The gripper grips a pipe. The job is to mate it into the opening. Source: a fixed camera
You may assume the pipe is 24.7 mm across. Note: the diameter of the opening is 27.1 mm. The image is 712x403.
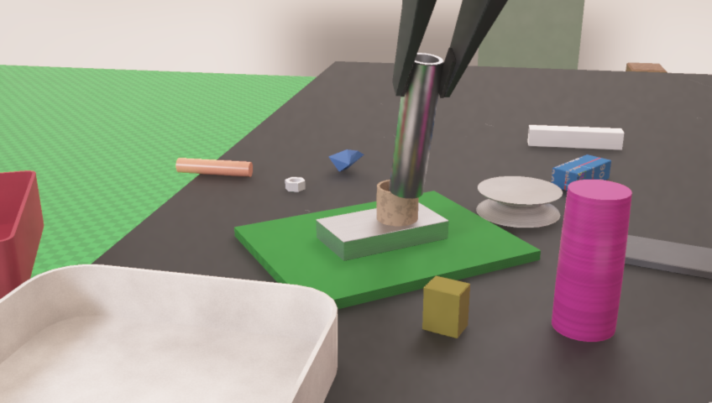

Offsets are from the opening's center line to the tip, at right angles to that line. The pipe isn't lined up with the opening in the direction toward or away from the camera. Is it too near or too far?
Too near
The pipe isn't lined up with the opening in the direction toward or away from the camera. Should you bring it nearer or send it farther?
Farther
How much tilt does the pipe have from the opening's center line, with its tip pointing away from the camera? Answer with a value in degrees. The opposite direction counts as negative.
7.2
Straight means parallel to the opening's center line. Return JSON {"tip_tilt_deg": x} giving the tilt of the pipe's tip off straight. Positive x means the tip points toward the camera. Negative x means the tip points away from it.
{"tip_tilt_deg": -7.2}
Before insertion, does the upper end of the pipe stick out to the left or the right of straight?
right
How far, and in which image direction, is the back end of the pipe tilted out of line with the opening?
6.0° to the right
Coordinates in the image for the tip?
(406, 190)
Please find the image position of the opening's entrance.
(397, 186)
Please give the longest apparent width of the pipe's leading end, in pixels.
35 px
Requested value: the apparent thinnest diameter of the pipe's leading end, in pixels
15 px
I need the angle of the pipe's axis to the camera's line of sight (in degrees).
63.3°
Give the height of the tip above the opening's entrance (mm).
3.5 mm
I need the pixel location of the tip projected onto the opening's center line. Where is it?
(398, 181)
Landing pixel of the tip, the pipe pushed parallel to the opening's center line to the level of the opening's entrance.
(406, 195)
